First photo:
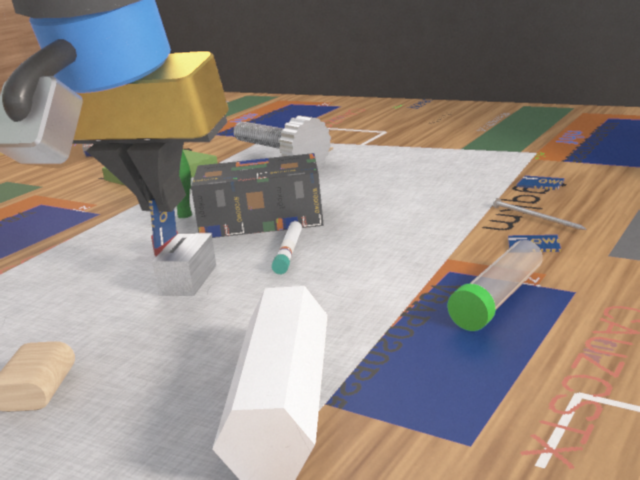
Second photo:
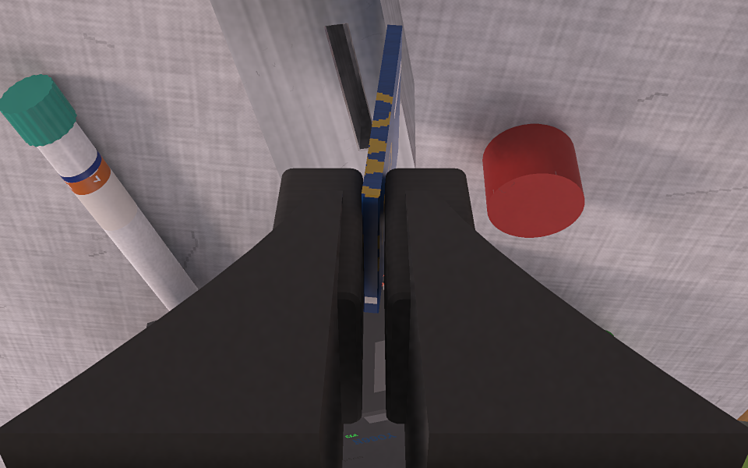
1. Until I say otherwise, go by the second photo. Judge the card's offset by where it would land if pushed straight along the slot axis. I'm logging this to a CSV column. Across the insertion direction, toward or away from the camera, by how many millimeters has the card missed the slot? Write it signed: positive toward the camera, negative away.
4
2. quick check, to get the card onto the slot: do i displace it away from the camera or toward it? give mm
away from the camera, 4 mm
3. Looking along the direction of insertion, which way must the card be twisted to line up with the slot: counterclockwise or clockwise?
counterclockwise
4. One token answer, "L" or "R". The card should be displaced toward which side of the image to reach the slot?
L
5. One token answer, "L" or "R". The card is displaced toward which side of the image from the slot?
R
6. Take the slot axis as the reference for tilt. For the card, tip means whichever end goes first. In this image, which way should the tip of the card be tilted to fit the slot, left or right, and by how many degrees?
Left, 5 degrees
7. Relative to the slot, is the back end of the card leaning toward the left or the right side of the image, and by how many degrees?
Toward the left side, 5 degrees
